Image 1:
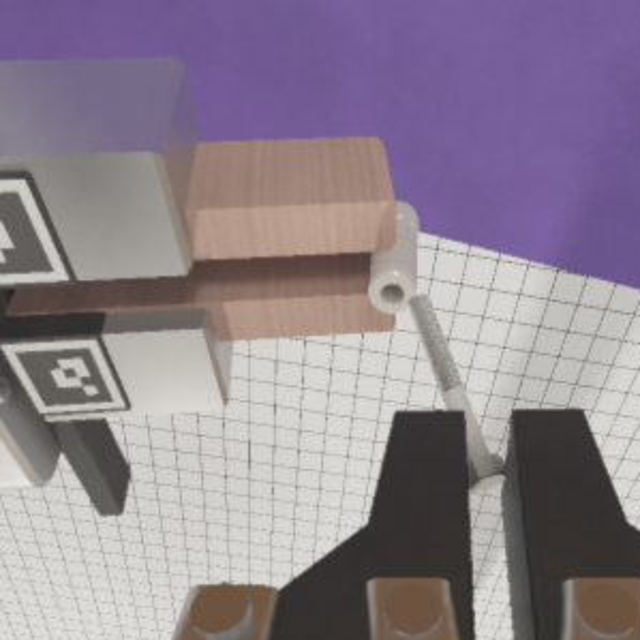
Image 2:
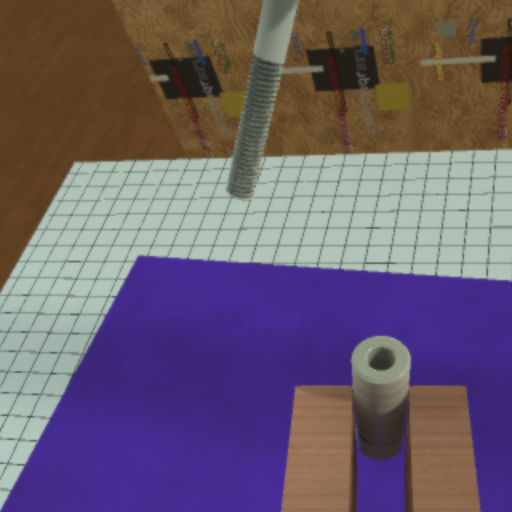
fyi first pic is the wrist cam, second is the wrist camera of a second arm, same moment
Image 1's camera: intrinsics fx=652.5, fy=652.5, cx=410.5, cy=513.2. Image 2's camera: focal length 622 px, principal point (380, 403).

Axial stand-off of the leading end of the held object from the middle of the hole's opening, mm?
24 mm

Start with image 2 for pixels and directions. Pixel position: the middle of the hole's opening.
(381, 357)

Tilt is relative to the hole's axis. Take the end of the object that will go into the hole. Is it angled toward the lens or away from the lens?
Toward the lens

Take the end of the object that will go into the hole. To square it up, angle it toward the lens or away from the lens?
Away from the lens

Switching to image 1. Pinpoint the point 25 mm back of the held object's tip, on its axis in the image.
(486, 480)

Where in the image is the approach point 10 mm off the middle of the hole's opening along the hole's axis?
(390, 331)

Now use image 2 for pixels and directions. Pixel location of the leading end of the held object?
(239, 194)

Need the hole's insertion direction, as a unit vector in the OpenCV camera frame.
[0.00, 0.52, 0.85]

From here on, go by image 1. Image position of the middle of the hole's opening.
(392, 294)

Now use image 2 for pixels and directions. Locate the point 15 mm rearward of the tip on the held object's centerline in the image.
(272, 40)

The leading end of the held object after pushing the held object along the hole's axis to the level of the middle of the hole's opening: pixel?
(272, 333)

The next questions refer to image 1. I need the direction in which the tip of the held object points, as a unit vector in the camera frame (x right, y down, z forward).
[-0.31, -0.91, 0.28]

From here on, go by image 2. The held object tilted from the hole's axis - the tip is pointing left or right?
Left

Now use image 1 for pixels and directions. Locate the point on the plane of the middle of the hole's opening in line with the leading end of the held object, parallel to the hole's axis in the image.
(419, 205)

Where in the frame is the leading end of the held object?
(417, 300)

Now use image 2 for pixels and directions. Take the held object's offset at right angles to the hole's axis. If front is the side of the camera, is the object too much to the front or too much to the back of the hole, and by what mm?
Too much to the back, 6 mm.

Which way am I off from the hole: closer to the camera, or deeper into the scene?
Deeper into the scene.

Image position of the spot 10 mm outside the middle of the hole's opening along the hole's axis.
(381, 309)

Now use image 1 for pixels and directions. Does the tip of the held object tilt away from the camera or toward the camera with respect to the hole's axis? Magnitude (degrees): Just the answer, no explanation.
Toward, 20 degrees
